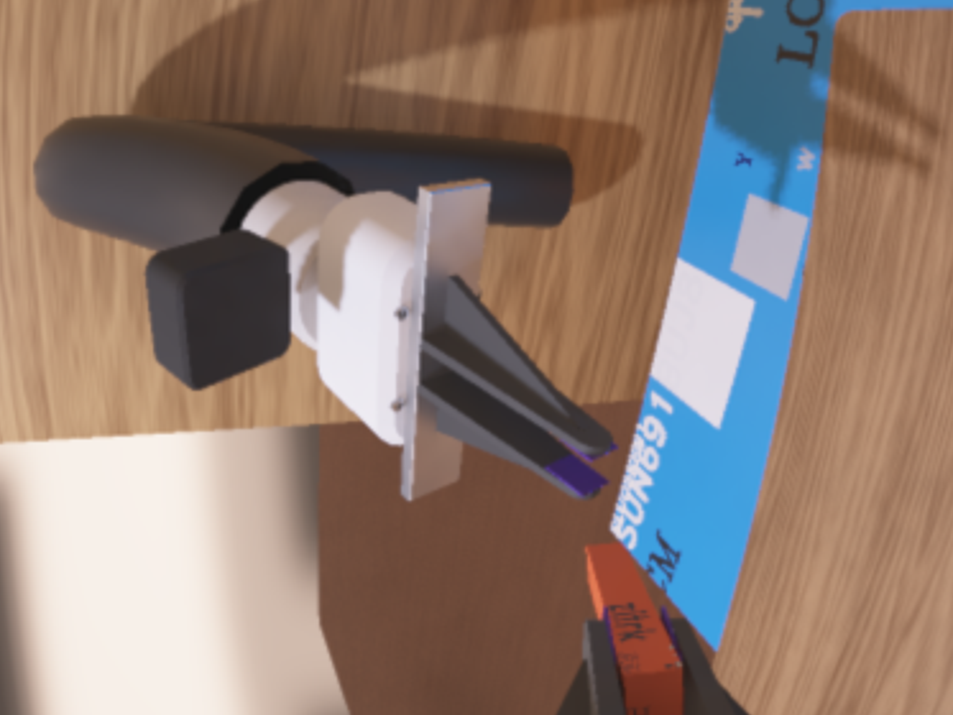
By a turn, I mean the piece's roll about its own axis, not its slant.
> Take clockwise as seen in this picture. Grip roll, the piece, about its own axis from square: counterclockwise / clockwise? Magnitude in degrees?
counterclockwise, 6°
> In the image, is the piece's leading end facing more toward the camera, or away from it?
away
